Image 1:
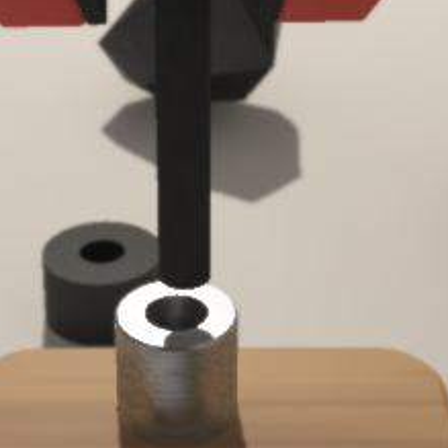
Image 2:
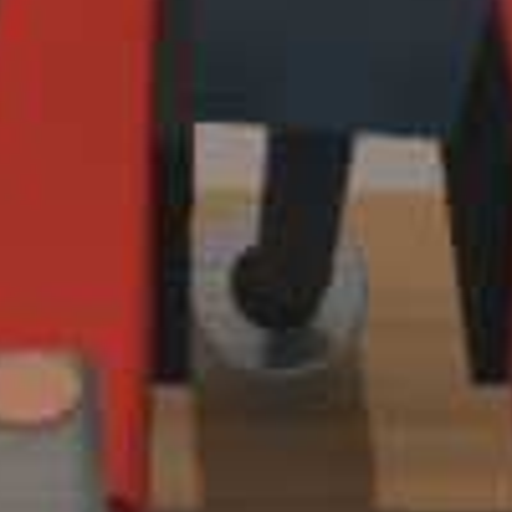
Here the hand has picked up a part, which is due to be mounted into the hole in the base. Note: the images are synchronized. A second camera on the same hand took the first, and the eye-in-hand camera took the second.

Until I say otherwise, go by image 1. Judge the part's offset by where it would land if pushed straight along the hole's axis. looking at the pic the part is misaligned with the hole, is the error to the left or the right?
to the right
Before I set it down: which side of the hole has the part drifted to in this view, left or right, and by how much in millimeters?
Right, 1.0 millimeters
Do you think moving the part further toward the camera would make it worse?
Yes
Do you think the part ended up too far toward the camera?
Yes
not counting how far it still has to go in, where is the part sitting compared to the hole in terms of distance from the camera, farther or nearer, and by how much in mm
nearer, 0.7 mm
